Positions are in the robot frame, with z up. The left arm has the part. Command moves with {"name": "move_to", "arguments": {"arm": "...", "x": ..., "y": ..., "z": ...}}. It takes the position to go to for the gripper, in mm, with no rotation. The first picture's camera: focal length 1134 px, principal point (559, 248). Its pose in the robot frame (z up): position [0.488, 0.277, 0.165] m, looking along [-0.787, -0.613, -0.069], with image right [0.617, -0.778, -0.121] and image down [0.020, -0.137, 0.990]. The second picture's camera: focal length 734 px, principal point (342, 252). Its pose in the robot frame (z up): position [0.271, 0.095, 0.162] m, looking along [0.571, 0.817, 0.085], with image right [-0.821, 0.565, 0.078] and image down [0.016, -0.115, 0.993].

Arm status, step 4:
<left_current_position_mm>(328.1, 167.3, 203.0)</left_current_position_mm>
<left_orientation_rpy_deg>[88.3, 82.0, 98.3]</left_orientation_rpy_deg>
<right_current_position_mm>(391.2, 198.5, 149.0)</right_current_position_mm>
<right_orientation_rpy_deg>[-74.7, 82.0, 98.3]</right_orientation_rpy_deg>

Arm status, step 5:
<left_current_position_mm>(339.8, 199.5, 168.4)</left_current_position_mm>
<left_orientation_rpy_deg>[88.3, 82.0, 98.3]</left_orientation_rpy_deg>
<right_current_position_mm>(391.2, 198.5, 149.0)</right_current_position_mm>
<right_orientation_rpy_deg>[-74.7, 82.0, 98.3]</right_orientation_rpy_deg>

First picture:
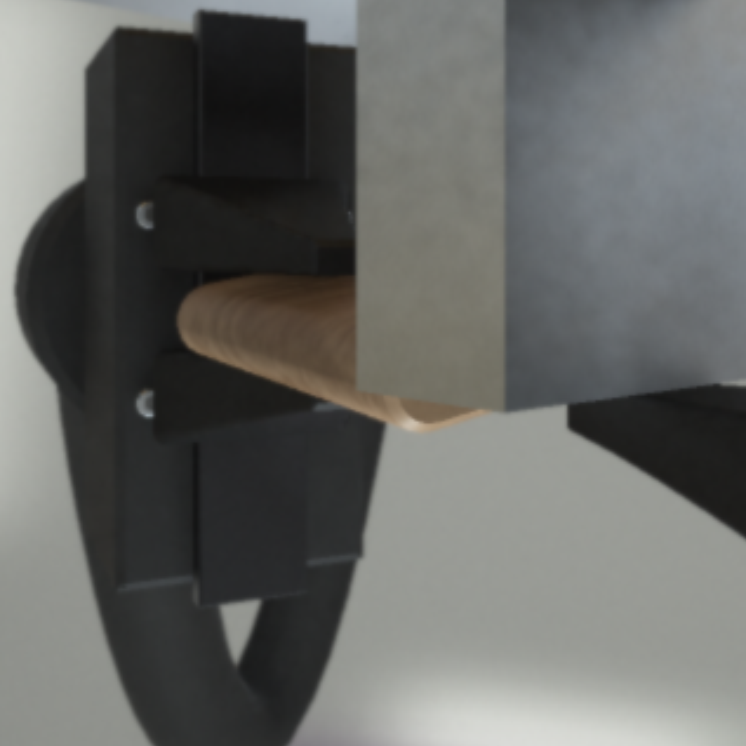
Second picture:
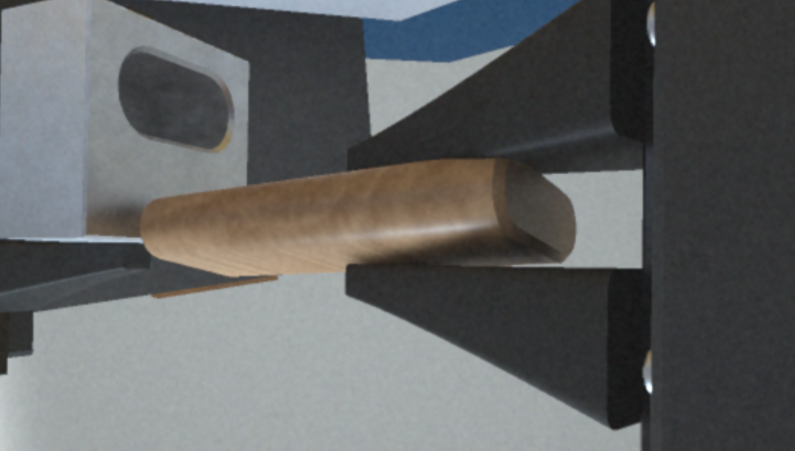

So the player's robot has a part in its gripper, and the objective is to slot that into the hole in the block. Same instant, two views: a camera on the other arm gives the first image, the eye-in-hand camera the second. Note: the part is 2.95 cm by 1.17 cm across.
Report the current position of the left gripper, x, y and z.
(339.8, 199.5, 168.4)
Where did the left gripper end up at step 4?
(328.1, 167.3, 203.0)
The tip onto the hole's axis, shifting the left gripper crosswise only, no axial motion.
{"name": "move_to", "arguments": {"arm": "left", "x": 339.2, "y": 203.0, "z": 141.0}}
